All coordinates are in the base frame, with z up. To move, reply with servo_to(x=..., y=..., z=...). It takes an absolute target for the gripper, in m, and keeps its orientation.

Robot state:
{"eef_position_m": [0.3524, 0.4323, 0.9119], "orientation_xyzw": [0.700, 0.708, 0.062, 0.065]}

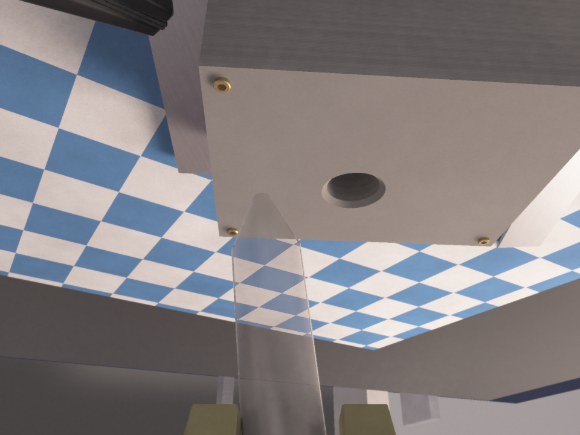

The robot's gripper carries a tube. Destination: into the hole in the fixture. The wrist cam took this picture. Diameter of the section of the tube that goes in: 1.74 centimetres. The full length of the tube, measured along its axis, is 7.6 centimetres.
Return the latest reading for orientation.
[0.700, 0.708, 0.062, 0.065]

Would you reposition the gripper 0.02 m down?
servo_to(x=0.3524, y=0.4323, z=0.8919)
